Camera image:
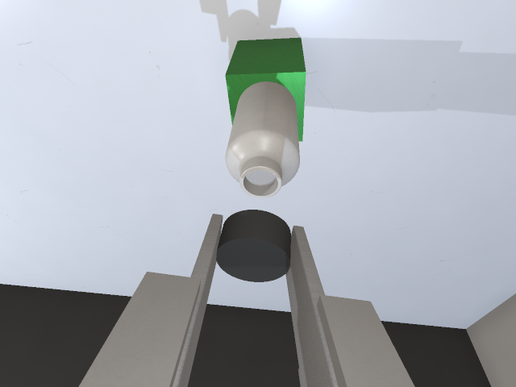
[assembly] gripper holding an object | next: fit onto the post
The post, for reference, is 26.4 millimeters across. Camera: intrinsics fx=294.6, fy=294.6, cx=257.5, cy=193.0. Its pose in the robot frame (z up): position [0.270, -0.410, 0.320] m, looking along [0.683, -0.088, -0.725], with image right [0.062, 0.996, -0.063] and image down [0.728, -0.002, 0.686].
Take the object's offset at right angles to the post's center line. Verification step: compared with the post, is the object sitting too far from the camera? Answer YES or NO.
NO
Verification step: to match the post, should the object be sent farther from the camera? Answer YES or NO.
YES
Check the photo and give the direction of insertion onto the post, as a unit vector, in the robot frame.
[0.00, 0.00, -1.00]
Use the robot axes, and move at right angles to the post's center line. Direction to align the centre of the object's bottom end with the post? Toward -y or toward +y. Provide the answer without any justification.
-y
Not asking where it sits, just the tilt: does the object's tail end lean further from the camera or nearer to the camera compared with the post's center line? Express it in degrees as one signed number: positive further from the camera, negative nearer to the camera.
-0.7
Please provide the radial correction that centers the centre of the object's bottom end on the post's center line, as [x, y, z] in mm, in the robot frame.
[13.5, -1.7, 0.0]
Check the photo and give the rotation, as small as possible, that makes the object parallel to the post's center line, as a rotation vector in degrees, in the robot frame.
[-2, 1, 0]
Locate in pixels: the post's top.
[260, 183]
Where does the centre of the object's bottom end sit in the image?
[256, 233]
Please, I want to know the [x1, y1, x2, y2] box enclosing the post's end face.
[240, 167, 280, 198]
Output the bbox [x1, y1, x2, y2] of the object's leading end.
[222, 209, 290, 253]
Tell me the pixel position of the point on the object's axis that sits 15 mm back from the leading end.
[252, 260]
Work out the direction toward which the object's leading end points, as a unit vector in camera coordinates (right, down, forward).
[0.10, -0.67, 0.73]
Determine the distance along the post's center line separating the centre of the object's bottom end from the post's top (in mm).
50 mm
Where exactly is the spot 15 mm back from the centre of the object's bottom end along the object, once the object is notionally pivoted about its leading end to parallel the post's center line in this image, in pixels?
[254, 260]
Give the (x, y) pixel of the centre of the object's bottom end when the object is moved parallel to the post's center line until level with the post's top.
[262, 166]
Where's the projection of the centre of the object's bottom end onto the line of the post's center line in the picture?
[254, 250]
